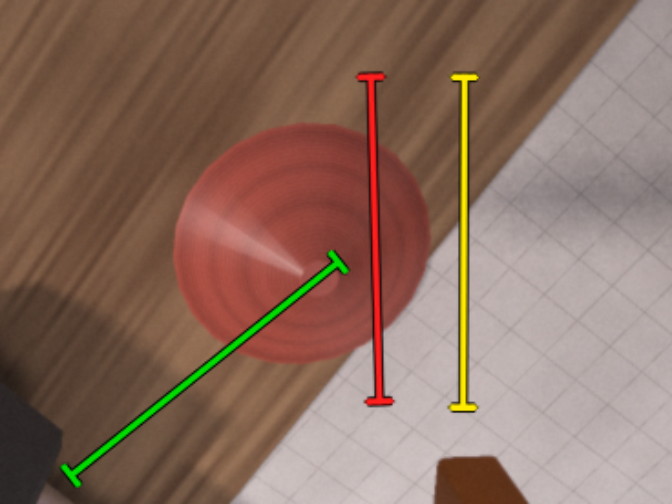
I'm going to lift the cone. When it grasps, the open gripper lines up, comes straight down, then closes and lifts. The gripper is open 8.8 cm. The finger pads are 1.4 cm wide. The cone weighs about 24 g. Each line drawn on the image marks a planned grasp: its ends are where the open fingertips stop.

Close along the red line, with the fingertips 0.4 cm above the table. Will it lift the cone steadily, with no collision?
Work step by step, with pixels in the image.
Open fingertips: (370, 76) and (379, 401)
Way in: clear.
The fingers overlap it by 1.1 cm from their tips.
They meet a corner or a slope.
That's too steep for friction to hold.
Answer: No.
